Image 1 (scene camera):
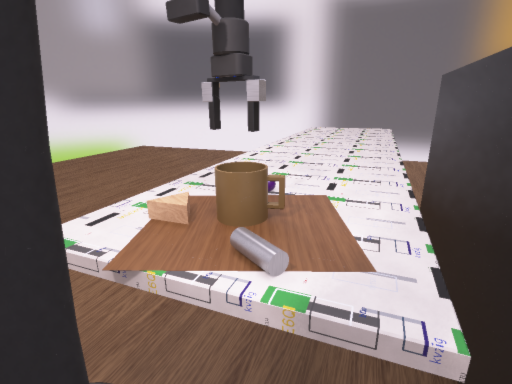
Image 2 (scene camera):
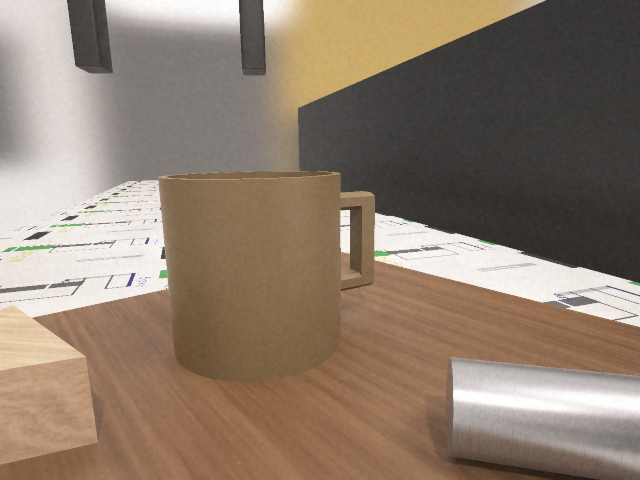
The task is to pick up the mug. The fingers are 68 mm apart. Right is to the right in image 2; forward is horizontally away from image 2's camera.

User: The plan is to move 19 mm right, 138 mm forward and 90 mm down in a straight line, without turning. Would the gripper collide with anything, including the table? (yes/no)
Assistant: no
